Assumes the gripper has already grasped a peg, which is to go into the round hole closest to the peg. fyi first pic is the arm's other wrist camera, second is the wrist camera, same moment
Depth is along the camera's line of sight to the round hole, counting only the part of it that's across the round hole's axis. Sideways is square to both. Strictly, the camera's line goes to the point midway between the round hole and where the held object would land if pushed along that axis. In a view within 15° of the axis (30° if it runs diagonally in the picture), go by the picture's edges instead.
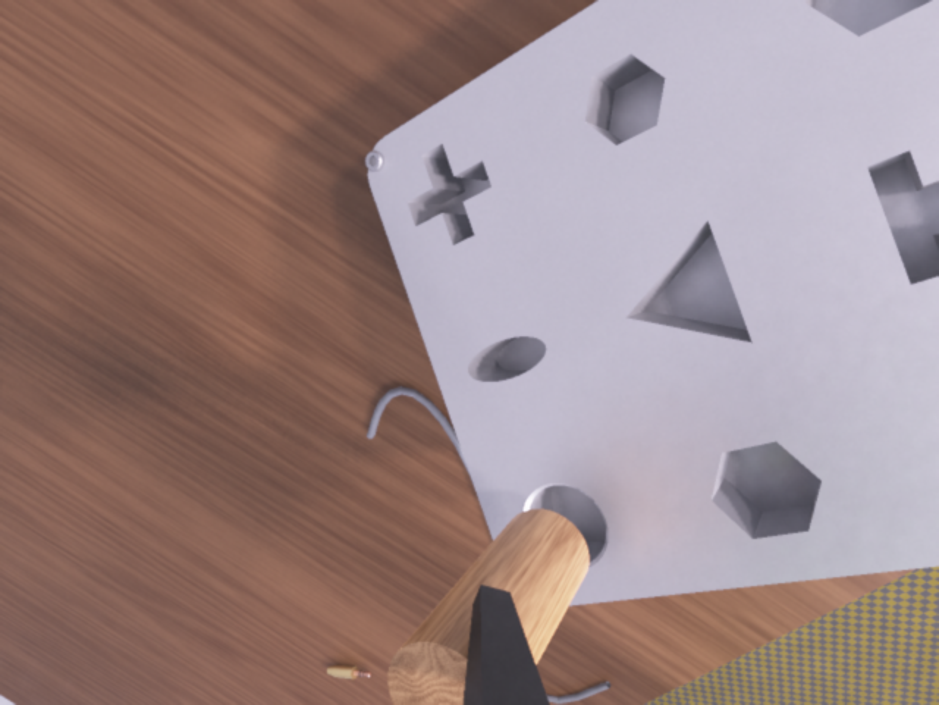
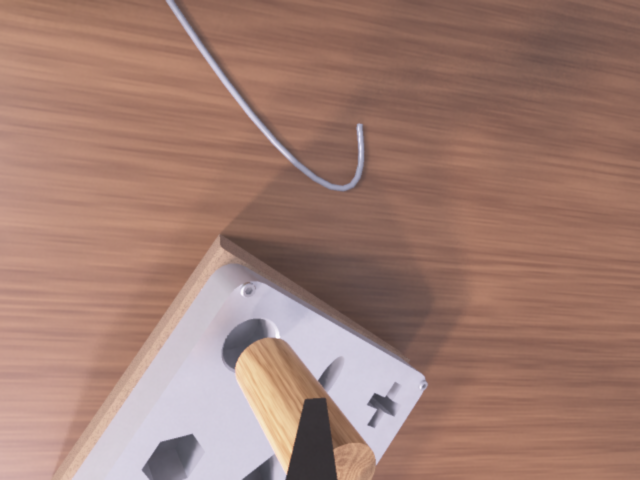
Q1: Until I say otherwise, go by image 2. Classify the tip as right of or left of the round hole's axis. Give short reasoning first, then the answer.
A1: Tip at [265, 364], round hole at [251, 345]
Gap along the axis ≈ 15.5 mm
Pushed straight in, it lands at [249, 346]
Its miss has a component of 1.6 px left
Scale that way ≈ 2.4 px/mm
Offset = 1.6 / 2.4 = 0.7 mm
=> Left
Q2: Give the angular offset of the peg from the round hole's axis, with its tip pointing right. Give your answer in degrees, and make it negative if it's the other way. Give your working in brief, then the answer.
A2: Tip at [265, 364]
30 mm back along its center line: [295, 411]
If it were straight, that would be at [303, 409]
The difference has a component of 6.9 px left
At about 2.98 px/mm, that's 6.9 / 2.98 = 2.3 mm
Its tail end leans asin(2.3 / 30) = 4° that way, so its tip points right
=> 4
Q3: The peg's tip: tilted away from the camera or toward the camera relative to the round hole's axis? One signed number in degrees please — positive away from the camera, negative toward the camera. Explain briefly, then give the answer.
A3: If it were straight, the peg would be seen about 43° from end-on
It's seen about 40° from end-on
Its tail end leans 43 - 40 = 3° toward the camera, so its tip points away from the camera
=> 3
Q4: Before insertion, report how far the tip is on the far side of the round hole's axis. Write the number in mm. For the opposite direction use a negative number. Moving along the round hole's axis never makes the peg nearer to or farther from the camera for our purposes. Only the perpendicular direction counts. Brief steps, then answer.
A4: Image 2: tip at [265, 364], round hole at [251, 345]
Image 1: tip at [545, 550], round hole at [564, 527]
Let g be the gap along the axis, d the offset away from image 2's camera, and s the offset to the right in image 2
s ≈ -0.7 mm
In image 2 it looks 9.5 mm out along the axis: 0.64 g + 0.77 d = 9.5
In image 1 it looks 8.3 mm out along the axis: 0.53 g - 0.63 d + 0.56 s = 8.3
Solving: g = 15.6 mm, d = -0.7 mm
=> -0.7
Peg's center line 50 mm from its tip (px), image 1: [466, 663]
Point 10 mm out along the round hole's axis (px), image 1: [550, 540]
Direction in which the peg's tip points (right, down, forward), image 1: [0.43, -0.21, 0.88]
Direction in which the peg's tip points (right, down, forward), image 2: [-0.45, -0.31, 0.84]
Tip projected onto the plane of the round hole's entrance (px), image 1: [566, 529]
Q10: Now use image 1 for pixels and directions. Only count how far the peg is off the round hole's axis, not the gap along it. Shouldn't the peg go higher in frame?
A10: Yes
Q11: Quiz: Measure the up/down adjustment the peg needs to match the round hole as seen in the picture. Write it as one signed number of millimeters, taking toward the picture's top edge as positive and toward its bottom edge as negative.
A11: +0.9 mm
